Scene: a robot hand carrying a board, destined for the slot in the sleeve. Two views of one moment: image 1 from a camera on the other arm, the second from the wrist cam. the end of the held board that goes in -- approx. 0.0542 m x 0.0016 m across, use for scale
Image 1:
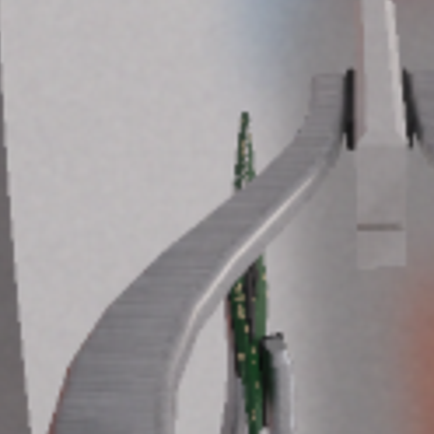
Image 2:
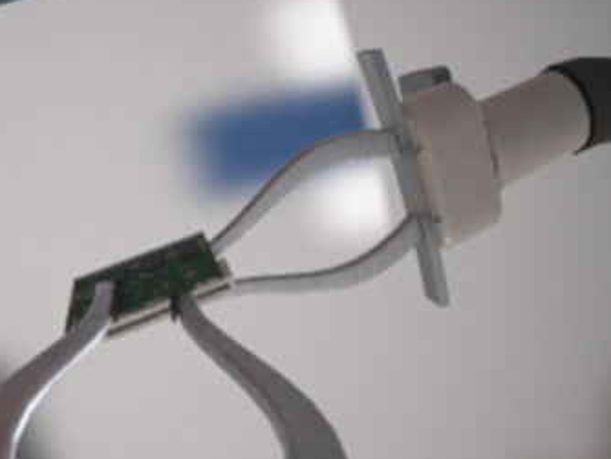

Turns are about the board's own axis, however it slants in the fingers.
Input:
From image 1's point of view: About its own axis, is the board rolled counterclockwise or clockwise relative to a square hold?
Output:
clockwise

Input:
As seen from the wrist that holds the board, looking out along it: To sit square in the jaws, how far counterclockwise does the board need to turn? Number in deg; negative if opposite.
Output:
-21

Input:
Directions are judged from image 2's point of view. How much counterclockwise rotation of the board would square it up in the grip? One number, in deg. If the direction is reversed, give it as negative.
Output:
-21

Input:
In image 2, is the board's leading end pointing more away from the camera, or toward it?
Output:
away
